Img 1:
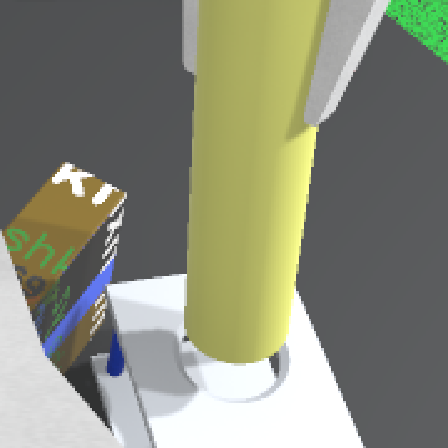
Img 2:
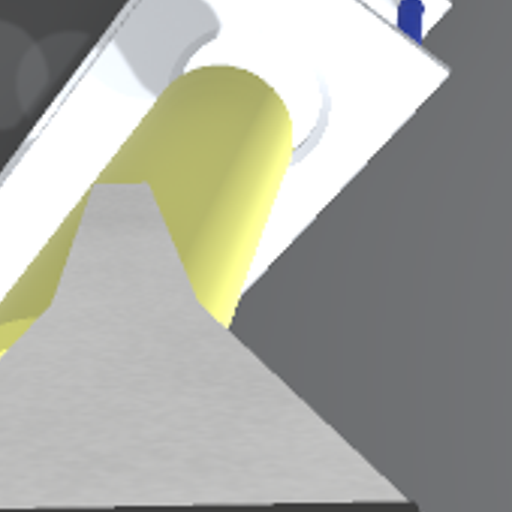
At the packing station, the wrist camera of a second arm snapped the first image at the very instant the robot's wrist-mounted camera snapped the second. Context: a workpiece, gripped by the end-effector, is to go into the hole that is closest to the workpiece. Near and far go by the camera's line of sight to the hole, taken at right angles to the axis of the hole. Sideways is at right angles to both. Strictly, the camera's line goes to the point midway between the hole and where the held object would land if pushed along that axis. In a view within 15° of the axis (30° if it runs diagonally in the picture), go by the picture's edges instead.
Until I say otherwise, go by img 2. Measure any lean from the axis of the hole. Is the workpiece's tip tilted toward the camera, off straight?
No.

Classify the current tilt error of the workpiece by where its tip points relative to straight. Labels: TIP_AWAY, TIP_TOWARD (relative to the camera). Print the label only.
TIP_AWAY

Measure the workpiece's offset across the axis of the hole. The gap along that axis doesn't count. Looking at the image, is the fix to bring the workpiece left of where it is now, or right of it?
The fix is to bring it right.

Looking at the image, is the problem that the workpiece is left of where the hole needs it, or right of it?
It's left of it.

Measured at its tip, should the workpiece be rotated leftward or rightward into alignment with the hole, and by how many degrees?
Leftward, 2.9°

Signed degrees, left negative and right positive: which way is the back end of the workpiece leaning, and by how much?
-2.9°

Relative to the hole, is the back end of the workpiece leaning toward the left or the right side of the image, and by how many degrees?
Toward the left side, 2.9 degrees
